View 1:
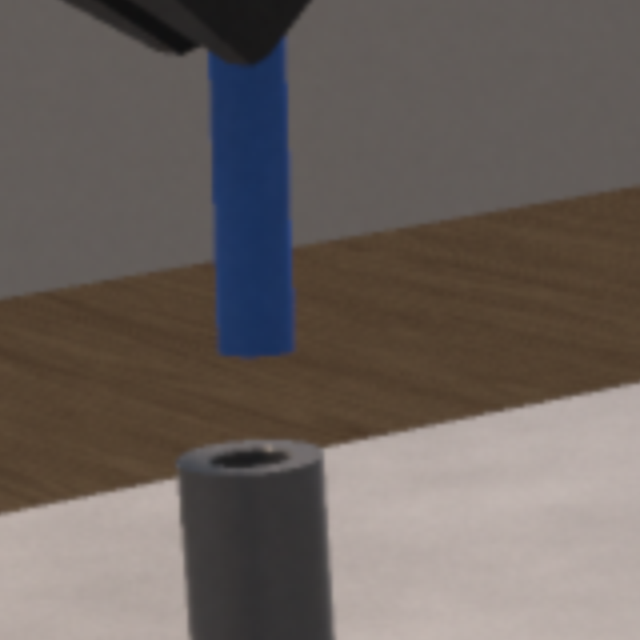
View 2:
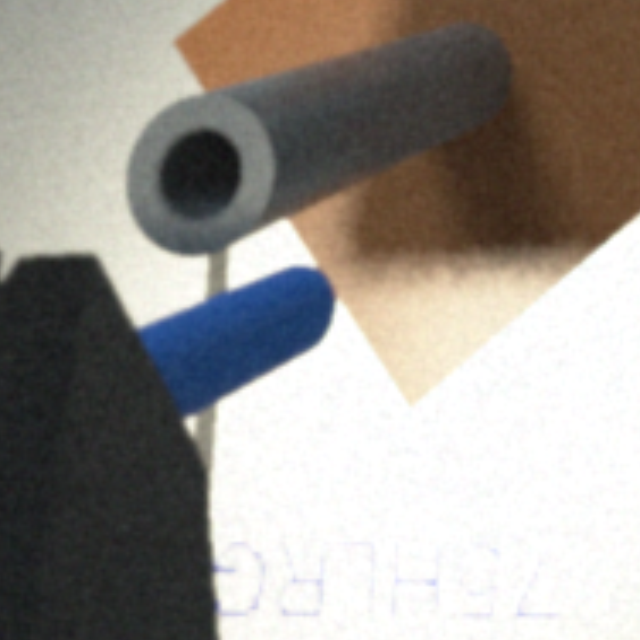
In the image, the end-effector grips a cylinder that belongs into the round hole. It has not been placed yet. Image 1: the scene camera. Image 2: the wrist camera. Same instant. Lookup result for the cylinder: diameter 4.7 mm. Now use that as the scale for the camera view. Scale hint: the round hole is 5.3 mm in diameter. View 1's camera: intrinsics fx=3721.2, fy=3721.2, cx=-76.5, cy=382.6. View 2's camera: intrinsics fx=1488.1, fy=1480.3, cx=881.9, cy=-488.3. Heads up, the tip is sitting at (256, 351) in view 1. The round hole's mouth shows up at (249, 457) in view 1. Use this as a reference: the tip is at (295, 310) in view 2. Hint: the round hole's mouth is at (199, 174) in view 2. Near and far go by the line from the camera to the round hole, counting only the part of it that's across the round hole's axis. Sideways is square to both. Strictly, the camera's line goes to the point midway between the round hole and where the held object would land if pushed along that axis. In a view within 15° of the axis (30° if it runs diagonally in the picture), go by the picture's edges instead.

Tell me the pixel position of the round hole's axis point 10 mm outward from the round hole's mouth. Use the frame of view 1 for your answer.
(239, 306)

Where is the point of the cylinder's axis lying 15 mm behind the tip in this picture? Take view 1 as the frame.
(248, 107)

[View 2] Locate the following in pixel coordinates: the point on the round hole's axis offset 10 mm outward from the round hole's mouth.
(108, 209)

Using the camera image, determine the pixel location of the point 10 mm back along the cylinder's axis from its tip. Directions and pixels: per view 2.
(199, 356)

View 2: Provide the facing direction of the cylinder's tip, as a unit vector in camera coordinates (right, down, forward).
[0.09, 0.29, 0.95]

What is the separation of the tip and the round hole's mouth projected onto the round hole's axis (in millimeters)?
9.5 mm

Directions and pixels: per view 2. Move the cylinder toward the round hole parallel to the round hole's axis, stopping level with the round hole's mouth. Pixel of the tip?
(365, 266)

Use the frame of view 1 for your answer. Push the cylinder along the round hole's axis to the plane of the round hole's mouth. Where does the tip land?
(266, 501)

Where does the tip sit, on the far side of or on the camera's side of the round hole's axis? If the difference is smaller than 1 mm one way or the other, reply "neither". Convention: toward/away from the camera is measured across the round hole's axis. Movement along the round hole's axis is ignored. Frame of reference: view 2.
camera's side

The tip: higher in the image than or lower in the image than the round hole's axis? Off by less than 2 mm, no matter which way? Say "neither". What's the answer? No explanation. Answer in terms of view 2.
lower

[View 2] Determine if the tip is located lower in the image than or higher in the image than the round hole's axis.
lower

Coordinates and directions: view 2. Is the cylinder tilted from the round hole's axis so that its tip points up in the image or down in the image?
down

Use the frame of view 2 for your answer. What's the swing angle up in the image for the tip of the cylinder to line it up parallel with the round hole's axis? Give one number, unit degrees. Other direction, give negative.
3

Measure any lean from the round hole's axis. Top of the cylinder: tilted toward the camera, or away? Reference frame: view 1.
Away

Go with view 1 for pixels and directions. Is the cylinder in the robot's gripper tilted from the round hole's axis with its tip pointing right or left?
left

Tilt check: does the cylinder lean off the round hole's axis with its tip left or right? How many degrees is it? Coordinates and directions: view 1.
left, 2 deg
